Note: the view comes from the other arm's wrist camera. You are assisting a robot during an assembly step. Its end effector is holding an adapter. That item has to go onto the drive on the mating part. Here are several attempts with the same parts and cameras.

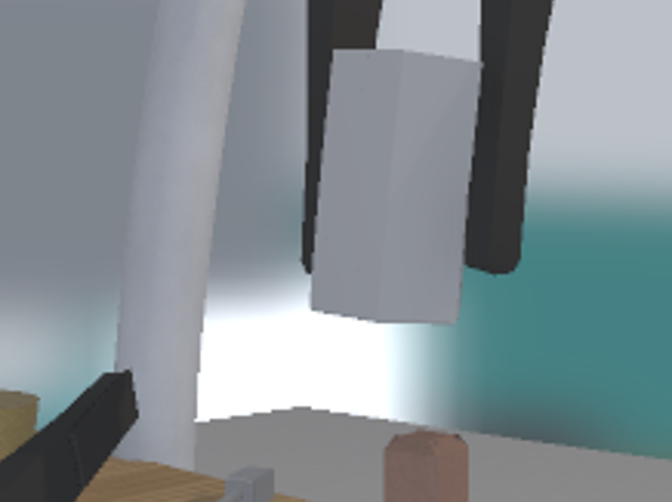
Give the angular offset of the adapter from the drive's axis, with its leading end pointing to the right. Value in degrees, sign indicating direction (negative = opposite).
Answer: -4
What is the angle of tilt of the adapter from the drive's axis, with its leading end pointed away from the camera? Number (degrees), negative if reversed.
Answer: 3
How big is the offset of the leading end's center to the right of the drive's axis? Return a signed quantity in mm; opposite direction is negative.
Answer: -6.0
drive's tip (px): (426, 434)

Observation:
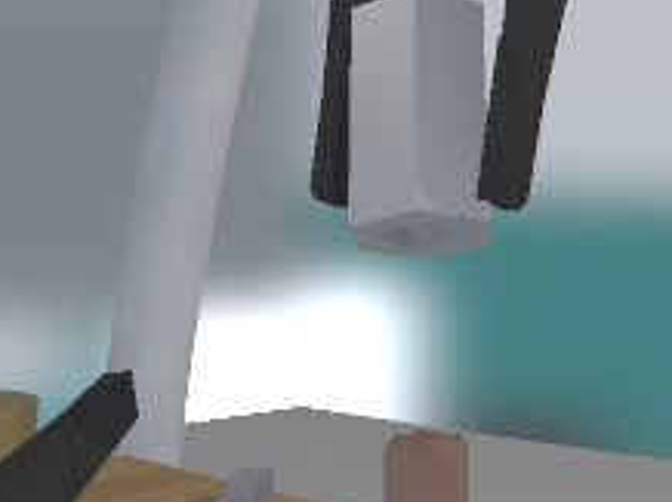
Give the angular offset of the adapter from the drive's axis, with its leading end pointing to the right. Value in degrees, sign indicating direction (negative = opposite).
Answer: 3
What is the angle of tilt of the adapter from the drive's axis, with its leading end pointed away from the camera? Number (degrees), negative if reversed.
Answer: -18
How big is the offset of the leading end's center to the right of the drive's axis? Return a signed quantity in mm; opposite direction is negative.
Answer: -1.2
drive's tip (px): (426, 434)
